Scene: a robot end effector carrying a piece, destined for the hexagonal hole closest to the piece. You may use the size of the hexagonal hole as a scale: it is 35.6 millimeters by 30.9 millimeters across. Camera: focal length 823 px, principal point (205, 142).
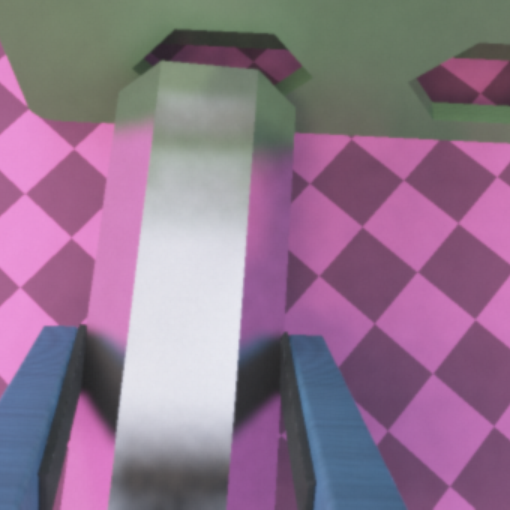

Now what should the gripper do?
Swing the piece's rear end 2° right and 3° to the near side, pivoting on its tip. Shift the piece 3 mm right and 5 mm to the near side. Then guide it straight in.
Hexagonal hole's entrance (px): (222, 73)
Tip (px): (207, 100)
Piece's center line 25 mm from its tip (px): (195, 220)
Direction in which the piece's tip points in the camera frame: [0.09, -0.93, 0.37]
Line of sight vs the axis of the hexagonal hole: 61°
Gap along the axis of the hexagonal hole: 4 mm
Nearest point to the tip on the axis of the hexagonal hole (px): (221, 90)
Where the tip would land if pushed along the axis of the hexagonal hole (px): (208, 83)
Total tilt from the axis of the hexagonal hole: 3°
